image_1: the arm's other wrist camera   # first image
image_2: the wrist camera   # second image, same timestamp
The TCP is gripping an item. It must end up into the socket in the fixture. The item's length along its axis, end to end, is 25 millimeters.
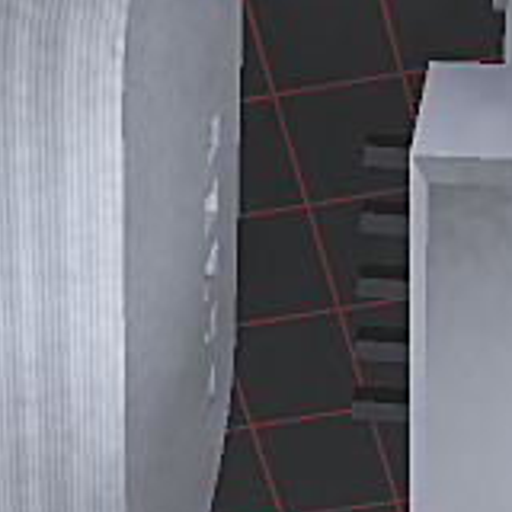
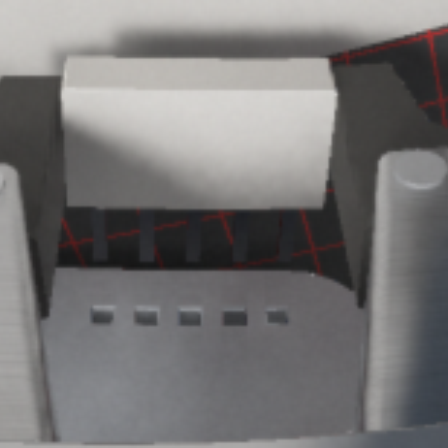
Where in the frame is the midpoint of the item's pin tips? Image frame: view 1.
(359, 279)
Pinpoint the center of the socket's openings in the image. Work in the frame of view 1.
(211, 270)
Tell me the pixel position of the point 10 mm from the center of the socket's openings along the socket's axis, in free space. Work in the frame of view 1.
(361, 282)
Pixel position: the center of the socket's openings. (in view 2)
(190, 316)
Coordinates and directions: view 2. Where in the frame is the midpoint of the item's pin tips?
(192, 257)
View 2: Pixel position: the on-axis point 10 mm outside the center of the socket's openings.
(192, 258)
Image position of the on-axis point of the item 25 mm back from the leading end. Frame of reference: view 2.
(199, 77)
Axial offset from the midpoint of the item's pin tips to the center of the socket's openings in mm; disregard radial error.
10 mm
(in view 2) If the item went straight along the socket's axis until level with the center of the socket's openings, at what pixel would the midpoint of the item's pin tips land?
(190, 314)
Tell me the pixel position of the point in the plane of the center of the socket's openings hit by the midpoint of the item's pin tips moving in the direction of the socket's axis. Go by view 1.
(212, 267)
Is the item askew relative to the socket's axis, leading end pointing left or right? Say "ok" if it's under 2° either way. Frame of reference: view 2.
ok
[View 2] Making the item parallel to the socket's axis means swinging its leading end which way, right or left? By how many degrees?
0°
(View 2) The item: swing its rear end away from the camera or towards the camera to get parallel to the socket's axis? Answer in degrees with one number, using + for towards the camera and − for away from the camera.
0
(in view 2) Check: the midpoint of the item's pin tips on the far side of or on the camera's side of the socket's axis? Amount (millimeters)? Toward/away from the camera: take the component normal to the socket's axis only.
0 mm
